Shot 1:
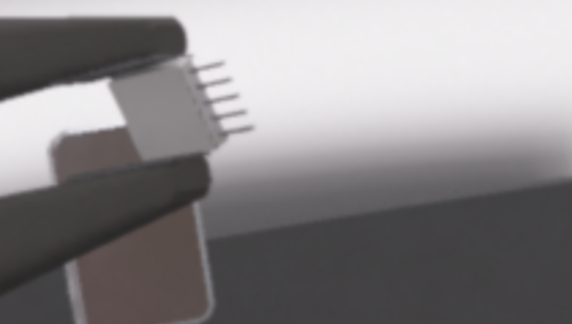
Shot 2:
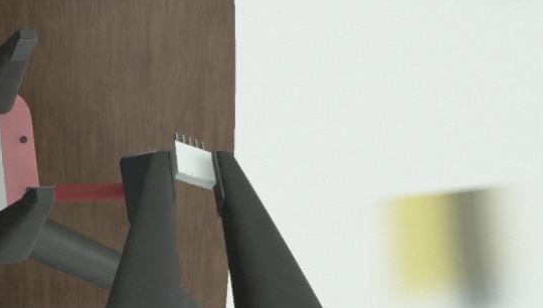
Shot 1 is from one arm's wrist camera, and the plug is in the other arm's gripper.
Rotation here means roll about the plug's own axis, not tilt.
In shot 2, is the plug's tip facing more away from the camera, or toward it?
away
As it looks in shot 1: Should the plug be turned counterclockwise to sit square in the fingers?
no
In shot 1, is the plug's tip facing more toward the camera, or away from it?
toward
